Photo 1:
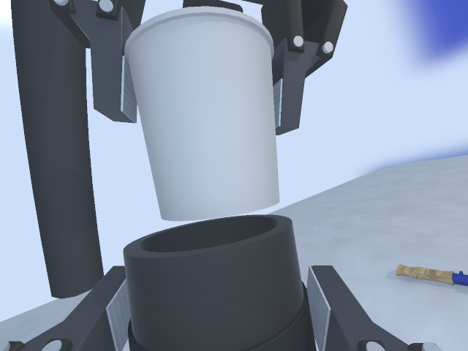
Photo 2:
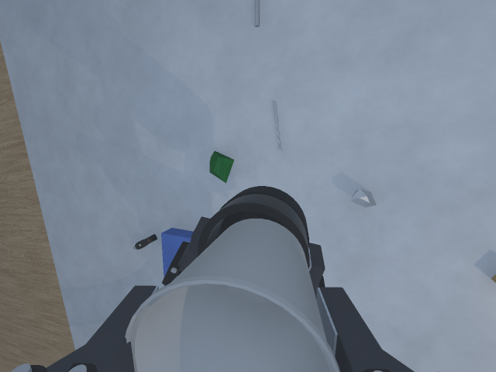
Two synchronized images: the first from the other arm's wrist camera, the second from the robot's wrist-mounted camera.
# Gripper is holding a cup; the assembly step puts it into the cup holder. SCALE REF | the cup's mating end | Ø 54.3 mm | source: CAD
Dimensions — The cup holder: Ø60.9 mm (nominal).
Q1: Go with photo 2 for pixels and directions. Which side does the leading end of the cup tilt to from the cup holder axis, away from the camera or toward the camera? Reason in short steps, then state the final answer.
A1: Leading end at [258, 262]
50 mm back along its center line: [238, 330]
If it were straight, that would be at [237, 325]
The difference has a component of 4.3 px away from the camera
At about 2.27 px/mm, that's 4.3 / 2.27 = 1.9 mm
Its tail end leans asin(1.9 / 50) = 2° that way, so its leading end points toward the camera
So: toward
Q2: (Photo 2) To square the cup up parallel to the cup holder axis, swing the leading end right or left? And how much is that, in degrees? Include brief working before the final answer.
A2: Leading end at [258, 262]
50 mm back along its center line: [238, 330]
If it were straight, that would be at [237, 325]
The difference has a component of 2.5 px right
At about 2.71 px/mm, that's 2.5 / 2.71 = 0.9 mm
Its tail end leans asin(0.9 / 50) = 1° that way, so its leading end points left
So: 1 degree right
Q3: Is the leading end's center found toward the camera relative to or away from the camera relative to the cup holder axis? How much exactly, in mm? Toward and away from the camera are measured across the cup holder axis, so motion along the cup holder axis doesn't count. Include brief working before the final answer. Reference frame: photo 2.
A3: Photo 2: leading end at [258, 262], cup holder at [250, 258]
Photo 1: leading end at [221, 207], cup holder at [211, 229]
Let g be the gap along the axis, d the offset away from photo 2's camera, and s the offset to the right in photo 2
s ≈ 5.3 mm
In photo 2 it looks 0.4 mm out along the axis: 0.48 g + 0.88 d - 0.03 s = 0.4
In photo 1 it looks 9.3 mm out along the axis: 0.98 g - 0.17 d - 0.04 s = 9.3
Solving: g = 9.0 mm, d = -4.3 mm
So: 4.3 mm toward
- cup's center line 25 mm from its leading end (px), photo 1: [214, 154]
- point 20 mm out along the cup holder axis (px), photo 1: [205, 186]
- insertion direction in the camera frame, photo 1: [0.15, 0.99, -0.05]
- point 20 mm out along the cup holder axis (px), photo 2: [244, 274]
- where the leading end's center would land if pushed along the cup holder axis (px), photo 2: [260, 255]
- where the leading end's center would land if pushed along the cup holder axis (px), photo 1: [224, 226]
